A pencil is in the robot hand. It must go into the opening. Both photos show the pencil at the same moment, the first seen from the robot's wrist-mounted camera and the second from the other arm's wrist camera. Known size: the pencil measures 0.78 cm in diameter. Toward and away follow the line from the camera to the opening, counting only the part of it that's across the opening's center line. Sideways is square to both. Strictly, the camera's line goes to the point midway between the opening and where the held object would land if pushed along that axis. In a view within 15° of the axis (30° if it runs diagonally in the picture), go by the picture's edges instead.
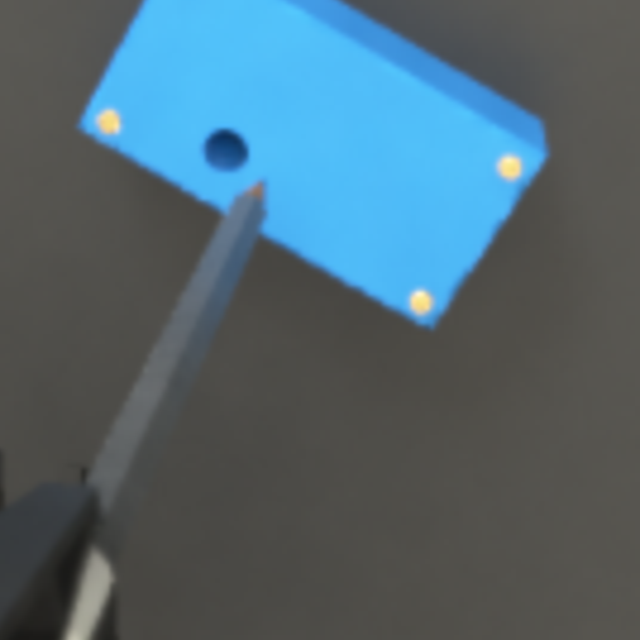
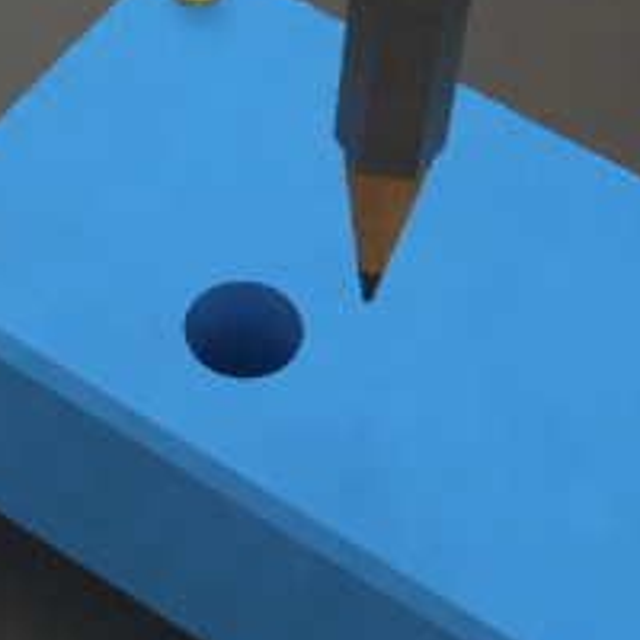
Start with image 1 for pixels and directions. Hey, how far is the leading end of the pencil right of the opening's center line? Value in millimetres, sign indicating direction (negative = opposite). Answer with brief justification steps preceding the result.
Leading end at [262, 181], opening at [225, 151]
Gap along the axis ≈ 9.4 mm
Pushed straight in, it lands at [269, 166]
Its miss has a component of 45.7 px right
Scale that way ≈ 4.86 px/mm
Offset = 45.7 / 4.86 = 9.4 mm
So: +9.4

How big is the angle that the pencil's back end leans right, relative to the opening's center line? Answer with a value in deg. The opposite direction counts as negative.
-1

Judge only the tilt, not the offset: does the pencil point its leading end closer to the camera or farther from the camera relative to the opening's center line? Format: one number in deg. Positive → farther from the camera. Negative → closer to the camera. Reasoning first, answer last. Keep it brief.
If it were straight, the pencil would be seen about 21° from end-on
It's seen about 20° from end-on
Its back end leans 21 - 20 = 1° closer to the camera, so its leading end points farther from the camera
So: +1
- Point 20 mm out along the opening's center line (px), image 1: [207, 183]
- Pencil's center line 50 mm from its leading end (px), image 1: [215, 276]
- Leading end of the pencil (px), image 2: [367, 298]
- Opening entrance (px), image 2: [243, 329]
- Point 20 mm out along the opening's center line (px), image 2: [256, 169]
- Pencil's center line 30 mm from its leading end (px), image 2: [406, 21]
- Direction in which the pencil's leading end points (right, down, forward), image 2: [-0.03, 0.64, 0.77]
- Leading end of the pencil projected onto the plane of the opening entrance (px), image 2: [356, 369]

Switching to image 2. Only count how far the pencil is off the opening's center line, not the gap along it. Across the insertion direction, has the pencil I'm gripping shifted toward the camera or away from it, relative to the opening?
It has shifted toward the camera.

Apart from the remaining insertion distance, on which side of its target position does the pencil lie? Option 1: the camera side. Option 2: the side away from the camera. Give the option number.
1
